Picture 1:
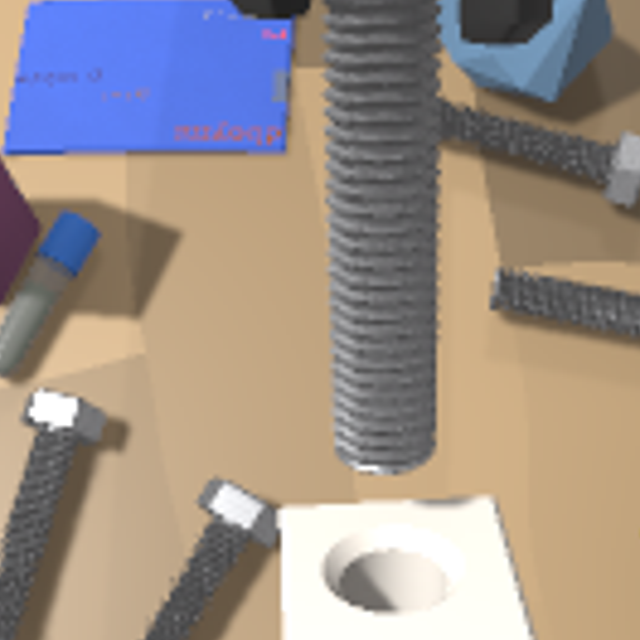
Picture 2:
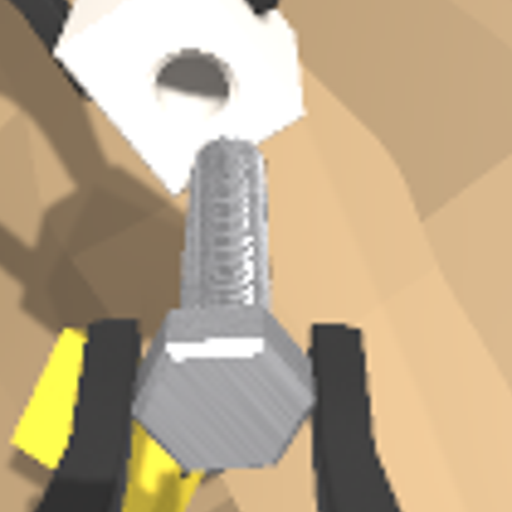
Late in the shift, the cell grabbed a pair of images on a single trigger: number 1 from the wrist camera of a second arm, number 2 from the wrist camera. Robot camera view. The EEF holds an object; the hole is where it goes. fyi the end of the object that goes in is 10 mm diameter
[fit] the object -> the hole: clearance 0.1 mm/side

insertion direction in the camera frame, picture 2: [0.01, -0.46, 0.89]
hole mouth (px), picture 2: [191, 94]
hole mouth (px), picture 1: [393, 567]
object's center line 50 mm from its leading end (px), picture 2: [223, 398]
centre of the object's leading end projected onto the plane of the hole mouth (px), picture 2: [229, 143]
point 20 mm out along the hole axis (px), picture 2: [184, 159]
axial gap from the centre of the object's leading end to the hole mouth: 0.7 cm
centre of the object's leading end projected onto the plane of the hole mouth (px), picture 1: [385, 513]
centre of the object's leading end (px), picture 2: [228, 167]
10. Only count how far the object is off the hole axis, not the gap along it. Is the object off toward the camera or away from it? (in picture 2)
away
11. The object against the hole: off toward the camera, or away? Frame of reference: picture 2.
away
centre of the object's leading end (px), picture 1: [384, 449]
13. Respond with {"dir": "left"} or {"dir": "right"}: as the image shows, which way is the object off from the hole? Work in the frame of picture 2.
{"dir": "right"}
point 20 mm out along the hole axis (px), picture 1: [393, 378]
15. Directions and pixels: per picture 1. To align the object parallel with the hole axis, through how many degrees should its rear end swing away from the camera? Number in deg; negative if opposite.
0
